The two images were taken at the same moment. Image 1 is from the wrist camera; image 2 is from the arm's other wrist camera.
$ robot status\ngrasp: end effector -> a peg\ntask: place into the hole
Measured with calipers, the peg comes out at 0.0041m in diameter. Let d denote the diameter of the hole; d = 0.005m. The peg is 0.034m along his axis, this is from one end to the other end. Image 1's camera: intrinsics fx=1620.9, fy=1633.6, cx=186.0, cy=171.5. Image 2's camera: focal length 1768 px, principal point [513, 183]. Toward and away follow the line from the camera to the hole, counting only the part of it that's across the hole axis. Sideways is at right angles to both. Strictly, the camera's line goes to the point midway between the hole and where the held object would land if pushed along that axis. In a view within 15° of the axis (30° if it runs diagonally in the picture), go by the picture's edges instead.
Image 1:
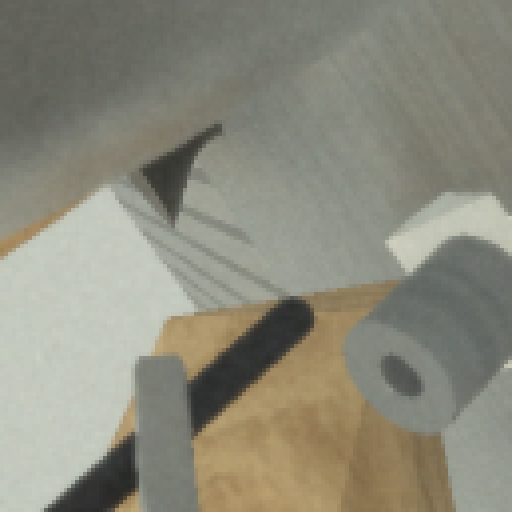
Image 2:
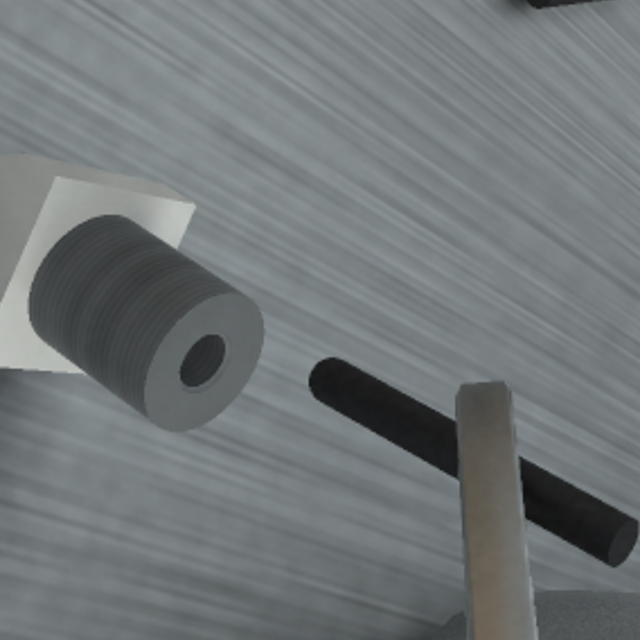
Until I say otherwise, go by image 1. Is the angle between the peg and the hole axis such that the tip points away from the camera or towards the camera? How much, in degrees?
4° towards

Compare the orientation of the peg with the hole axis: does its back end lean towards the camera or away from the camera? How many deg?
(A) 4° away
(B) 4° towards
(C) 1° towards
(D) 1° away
A
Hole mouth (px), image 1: [398, 378]
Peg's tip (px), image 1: [306, 306]
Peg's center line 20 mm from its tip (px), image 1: [163, 435]
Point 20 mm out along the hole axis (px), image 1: [270, 509]
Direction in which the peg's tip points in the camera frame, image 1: [0.68, -0.53, 0.51]
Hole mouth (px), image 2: [206, 363]
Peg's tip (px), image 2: [315, 372]
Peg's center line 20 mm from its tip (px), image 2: [490, 469]
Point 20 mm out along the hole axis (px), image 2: [374, 481]
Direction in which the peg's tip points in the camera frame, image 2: [-0.78, -0.34, 0.53]
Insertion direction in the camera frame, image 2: [-0.75, -0.41, 0.52]
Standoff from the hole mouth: 3 mm
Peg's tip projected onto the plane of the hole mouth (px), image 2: [293, 357]
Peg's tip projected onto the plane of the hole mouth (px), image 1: [324, 289]
